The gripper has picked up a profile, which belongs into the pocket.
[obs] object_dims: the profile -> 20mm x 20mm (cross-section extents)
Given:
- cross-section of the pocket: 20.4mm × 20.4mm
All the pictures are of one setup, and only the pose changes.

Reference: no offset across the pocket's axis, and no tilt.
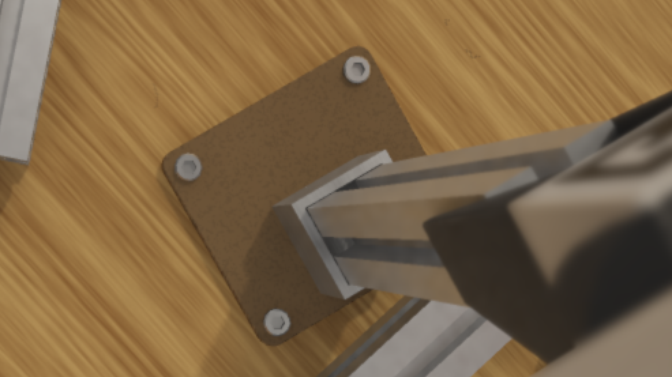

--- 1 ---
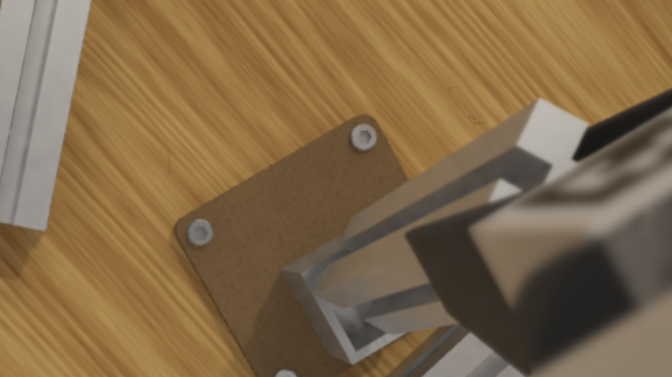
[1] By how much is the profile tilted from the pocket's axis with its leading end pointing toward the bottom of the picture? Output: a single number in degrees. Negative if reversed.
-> 8
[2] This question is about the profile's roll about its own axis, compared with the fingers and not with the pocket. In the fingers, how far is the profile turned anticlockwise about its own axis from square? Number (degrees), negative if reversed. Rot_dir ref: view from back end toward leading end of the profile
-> 32
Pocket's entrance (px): (372, 292)

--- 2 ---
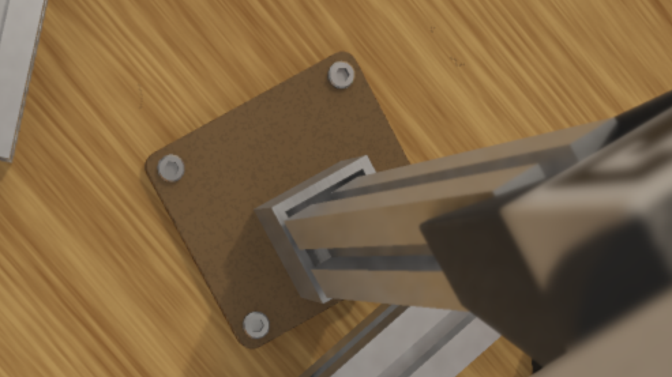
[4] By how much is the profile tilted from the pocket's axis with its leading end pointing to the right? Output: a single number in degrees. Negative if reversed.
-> -4
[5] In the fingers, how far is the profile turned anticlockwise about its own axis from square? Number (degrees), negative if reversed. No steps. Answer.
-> 0
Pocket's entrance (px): (344, 229)
